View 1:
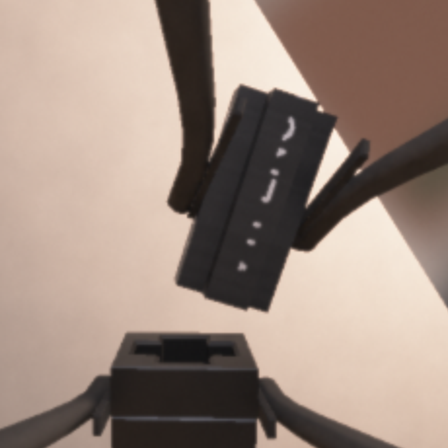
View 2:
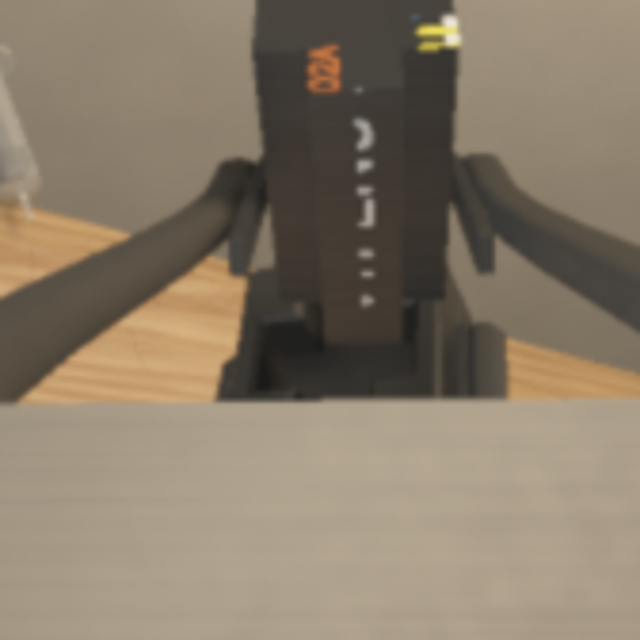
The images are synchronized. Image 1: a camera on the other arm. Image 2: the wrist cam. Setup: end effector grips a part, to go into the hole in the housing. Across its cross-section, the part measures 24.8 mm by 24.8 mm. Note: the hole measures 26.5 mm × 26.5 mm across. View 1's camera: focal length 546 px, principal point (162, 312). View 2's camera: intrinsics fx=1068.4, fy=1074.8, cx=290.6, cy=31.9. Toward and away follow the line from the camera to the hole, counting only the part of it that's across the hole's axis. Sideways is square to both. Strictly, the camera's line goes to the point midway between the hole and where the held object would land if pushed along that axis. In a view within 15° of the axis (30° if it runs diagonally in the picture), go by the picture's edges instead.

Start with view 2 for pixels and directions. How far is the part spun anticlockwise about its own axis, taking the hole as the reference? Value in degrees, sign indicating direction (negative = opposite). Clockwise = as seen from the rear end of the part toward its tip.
+4
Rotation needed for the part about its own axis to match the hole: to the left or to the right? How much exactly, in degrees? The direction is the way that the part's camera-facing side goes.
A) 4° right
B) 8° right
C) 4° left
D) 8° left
C
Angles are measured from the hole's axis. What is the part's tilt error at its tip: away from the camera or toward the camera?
The tip is off by 8° away from the camera.
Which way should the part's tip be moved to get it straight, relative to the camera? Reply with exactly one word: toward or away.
toward
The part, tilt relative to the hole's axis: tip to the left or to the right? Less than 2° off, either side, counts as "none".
left
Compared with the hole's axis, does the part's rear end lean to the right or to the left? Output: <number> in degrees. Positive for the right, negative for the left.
+15
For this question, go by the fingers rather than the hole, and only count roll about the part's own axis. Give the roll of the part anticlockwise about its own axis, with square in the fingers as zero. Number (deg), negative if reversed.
0
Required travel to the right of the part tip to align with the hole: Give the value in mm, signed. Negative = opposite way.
-9
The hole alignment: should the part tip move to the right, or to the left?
left
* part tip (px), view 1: (219, 295)
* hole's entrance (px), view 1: (184, 347)
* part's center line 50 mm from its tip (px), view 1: (283, 105)
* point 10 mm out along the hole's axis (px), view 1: (184, 310)
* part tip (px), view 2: (361, 271)
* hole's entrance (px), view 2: (333, 343)
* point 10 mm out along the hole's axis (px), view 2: (312, 308)
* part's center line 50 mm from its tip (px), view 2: (354, 21)
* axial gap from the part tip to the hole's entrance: 14 mm
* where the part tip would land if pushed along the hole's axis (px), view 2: (387, 322)
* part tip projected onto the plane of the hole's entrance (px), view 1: (218, 345)
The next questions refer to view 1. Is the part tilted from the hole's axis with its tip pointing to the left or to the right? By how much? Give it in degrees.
left, 17°
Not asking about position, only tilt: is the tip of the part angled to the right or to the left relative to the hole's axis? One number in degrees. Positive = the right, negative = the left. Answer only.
-17
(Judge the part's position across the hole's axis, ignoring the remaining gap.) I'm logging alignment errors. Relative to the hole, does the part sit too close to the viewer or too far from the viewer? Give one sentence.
It sits too far from the viewer.
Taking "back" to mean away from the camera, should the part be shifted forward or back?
forward
